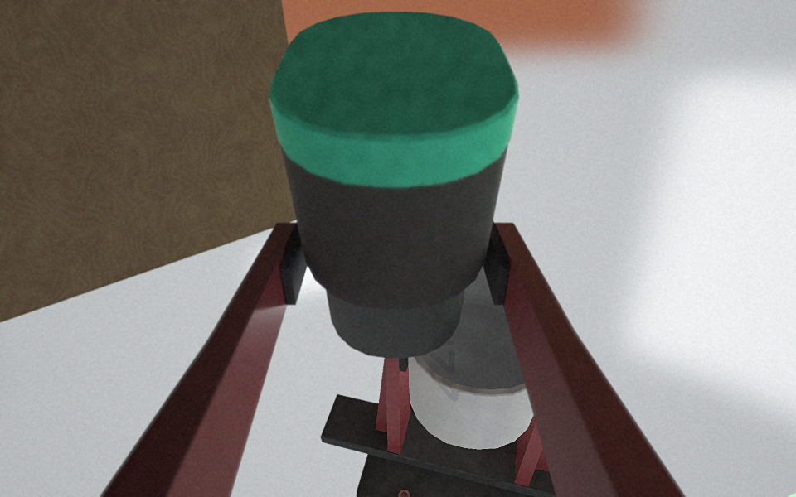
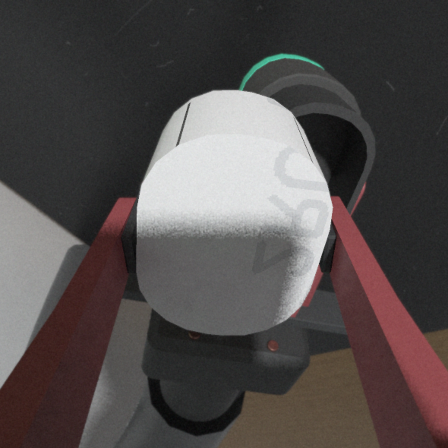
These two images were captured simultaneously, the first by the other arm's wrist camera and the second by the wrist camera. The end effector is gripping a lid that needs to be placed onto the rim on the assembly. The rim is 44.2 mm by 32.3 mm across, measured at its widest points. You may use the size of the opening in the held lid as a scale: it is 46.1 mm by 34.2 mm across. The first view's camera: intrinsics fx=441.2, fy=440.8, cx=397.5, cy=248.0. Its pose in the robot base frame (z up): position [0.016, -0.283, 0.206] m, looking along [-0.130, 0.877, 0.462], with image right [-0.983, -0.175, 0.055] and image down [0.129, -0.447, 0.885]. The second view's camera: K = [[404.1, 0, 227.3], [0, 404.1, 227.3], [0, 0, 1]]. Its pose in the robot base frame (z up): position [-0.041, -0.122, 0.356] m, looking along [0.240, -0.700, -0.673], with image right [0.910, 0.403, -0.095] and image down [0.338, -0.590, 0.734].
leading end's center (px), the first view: (479, 311)
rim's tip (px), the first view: (395, 283)
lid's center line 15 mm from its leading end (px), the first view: (474, 343)
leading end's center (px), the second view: (229, 186)
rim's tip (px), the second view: (307, 181)
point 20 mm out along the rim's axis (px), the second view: (324, 216)
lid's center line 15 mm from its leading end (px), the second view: (229, 216)
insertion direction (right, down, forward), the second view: [-0.03, -0.52, 0.85]
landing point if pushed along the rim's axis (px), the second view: (228, 173)
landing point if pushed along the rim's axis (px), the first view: (484, 291)
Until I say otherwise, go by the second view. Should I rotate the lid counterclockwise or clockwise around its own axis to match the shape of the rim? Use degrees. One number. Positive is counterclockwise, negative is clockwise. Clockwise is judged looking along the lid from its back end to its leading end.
-6.2
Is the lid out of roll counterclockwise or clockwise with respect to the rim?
counterclockwise
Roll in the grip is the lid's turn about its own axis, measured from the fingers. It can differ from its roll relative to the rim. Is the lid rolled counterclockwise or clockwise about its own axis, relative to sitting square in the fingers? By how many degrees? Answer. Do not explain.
8.2° clockwise
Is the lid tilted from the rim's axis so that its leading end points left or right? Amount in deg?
2.4° right
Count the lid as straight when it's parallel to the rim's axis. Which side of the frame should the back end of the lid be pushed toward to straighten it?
Right
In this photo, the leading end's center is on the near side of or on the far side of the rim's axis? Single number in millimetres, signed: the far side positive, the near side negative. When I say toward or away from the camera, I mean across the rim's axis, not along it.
-9.4
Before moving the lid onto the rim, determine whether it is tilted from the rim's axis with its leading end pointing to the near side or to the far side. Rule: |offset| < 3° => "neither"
neither
